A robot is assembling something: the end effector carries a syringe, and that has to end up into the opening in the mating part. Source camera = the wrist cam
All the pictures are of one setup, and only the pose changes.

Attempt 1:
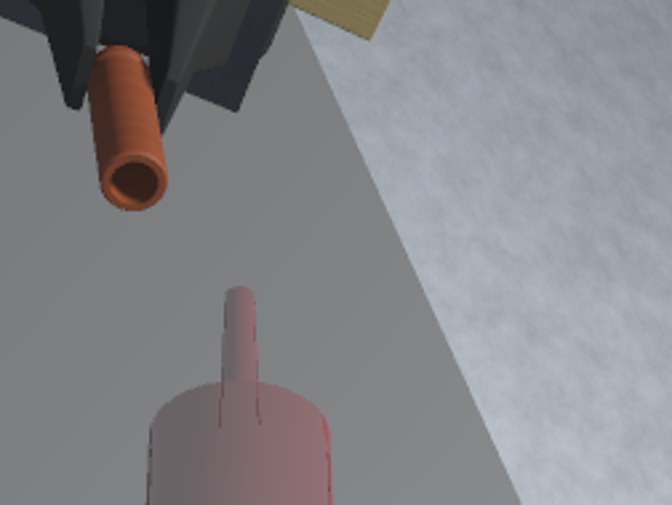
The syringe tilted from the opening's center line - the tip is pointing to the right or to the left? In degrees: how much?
right, 9°

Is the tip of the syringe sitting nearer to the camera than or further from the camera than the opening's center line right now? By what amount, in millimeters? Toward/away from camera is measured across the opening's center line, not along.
nearer, 2.8 mm

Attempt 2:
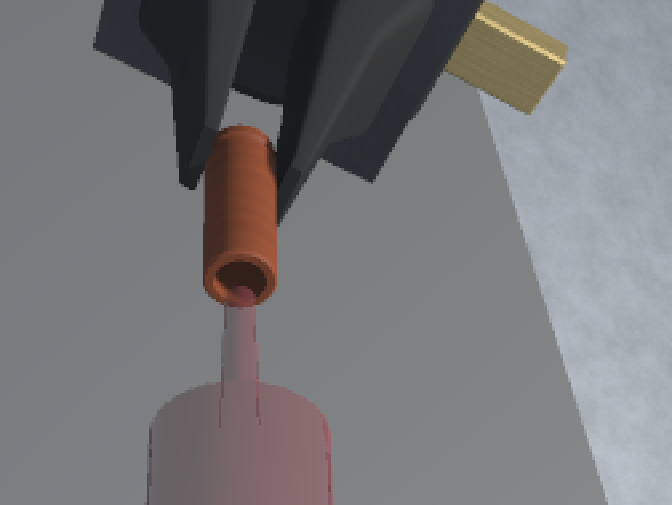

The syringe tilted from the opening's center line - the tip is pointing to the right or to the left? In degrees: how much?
0°

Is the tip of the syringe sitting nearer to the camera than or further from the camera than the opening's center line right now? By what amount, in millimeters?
0.0 mm

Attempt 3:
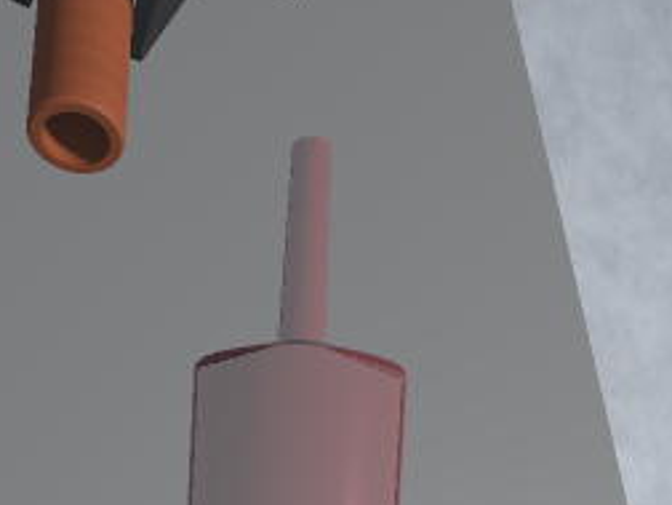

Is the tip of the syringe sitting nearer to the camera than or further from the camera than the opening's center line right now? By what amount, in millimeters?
nearer, 2.5 mm

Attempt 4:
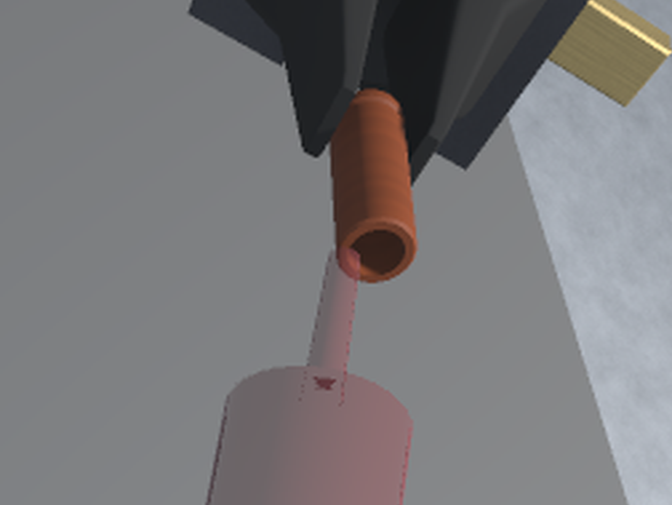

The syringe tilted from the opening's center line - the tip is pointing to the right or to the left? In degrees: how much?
right, 11°

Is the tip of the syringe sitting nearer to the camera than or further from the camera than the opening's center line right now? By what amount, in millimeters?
nearer, 0.9 mm

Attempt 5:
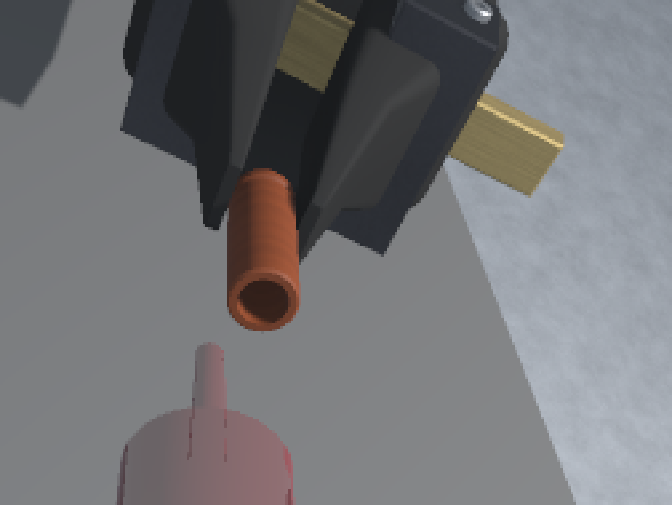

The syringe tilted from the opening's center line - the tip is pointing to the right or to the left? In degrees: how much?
0°

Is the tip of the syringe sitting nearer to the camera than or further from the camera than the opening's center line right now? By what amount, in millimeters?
further, 7.4 mm

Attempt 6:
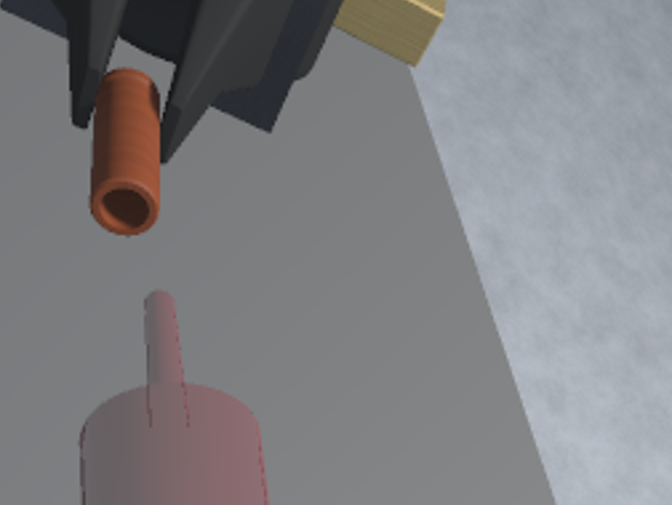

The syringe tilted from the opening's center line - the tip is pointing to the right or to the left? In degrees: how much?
left, 4°

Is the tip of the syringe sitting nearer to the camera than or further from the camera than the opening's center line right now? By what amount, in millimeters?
nearer, 4.9 mm

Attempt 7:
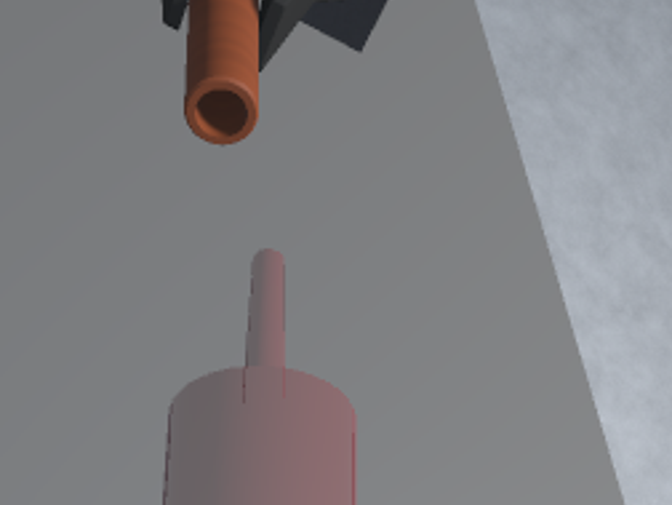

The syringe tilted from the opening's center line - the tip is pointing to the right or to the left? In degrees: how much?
right, 2°

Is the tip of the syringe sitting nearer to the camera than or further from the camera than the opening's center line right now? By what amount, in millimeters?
further, 0.6 mm

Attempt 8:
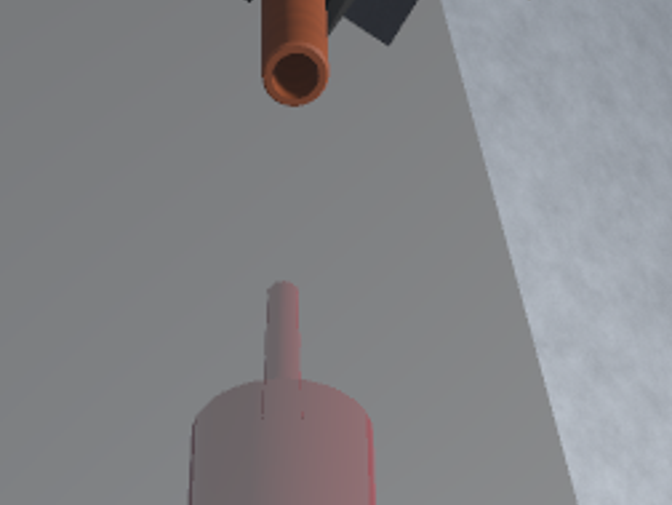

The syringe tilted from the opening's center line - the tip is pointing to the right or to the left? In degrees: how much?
right, 1°

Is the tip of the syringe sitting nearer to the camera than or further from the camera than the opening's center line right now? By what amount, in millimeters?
nearer, 1.1 mm
